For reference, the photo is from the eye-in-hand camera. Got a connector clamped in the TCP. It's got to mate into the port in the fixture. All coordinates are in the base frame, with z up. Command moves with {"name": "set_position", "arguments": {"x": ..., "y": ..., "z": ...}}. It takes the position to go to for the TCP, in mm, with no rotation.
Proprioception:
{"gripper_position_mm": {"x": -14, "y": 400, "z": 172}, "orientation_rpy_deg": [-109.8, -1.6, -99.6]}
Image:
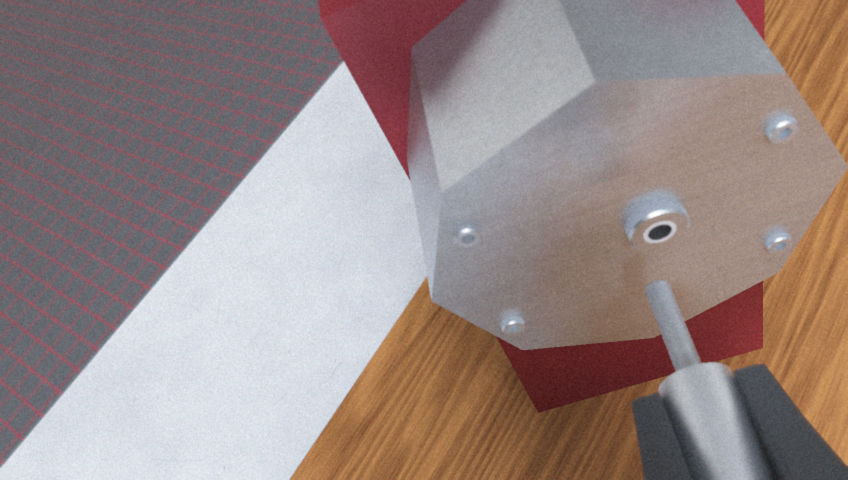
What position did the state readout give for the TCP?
{"x": -14, "y": 400, "z": 172}
